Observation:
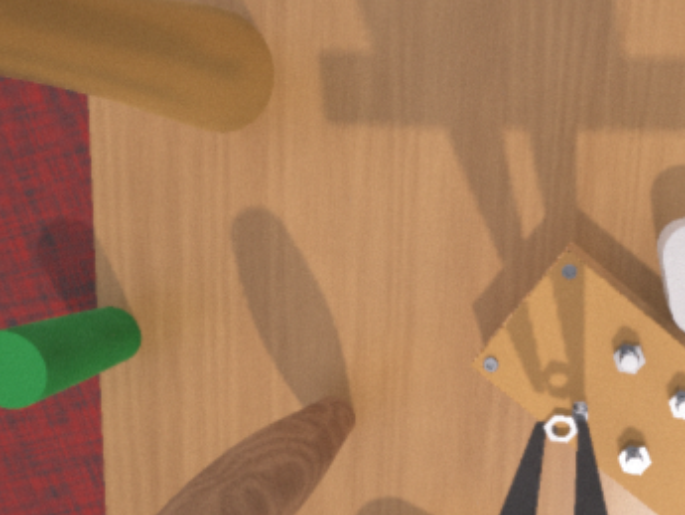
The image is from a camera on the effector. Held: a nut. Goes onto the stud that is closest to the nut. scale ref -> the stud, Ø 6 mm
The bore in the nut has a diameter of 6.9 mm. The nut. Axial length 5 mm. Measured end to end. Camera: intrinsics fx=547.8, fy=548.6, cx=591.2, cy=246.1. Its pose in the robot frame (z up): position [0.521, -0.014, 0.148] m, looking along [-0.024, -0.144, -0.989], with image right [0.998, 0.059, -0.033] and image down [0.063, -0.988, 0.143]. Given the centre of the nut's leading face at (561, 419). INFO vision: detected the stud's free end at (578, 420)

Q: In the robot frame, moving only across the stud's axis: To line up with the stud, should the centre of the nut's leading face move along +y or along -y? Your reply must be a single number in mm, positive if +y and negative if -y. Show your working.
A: Move right ≈ 5.7 mm, along [1.00, -0.09, 0.00]
Move to the far side ≈ 0.1 mm, along [-0.09, -1.00, 0.00]
y: 5.7 × -0.09 + 0.1 × -1.0 = -0.6 mm
Final answer: -0.6
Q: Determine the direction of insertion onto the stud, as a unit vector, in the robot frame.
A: [0.00, 0.00, -1.00]
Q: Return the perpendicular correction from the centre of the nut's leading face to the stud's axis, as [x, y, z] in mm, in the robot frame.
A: [5.7, -0.7, 0.0]
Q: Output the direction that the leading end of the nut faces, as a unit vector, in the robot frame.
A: [-0.06, 0.20, -0.98]
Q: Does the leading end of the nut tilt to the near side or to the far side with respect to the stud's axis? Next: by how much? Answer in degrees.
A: Hard to tell from this view: probably between 33° to the near side and 0°. I'd look again from closer, or from another side.
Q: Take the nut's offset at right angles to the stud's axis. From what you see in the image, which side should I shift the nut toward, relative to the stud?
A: The right
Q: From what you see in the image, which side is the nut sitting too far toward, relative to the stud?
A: The left
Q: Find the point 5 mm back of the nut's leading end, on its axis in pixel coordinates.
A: (561, 428)
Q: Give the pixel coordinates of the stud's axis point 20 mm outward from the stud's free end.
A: (574, 450)
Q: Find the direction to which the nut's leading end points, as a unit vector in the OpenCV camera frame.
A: [-0.02, -0.34, 0.94]
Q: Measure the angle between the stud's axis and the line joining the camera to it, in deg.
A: 26°
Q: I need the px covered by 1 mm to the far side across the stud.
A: 2.8
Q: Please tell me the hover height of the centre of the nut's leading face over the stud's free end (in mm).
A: 1.2 mm
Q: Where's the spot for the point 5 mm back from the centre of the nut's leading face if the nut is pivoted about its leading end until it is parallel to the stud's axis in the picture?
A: (560, 426)
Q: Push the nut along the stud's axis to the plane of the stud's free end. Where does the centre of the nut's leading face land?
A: (561, 417)
